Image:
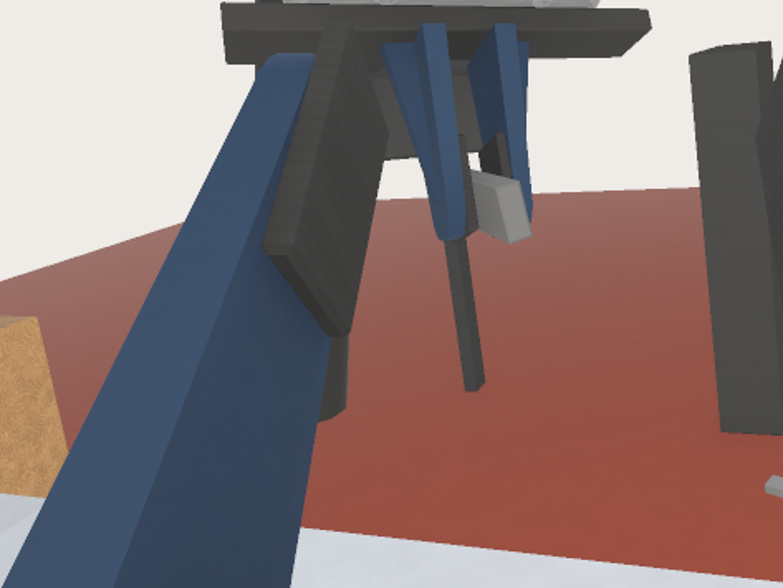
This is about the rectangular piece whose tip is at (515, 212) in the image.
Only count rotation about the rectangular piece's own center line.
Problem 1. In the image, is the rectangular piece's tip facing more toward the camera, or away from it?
toward
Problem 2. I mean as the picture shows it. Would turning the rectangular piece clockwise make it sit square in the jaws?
yes
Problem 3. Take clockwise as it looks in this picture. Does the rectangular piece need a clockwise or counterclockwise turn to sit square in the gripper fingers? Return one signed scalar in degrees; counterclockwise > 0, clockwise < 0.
-11
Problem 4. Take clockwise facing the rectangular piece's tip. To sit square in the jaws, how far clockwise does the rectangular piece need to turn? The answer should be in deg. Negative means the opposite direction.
11
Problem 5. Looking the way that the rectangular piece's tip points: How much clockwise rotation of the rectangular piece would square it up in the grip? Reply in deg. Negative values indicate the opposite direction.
-11
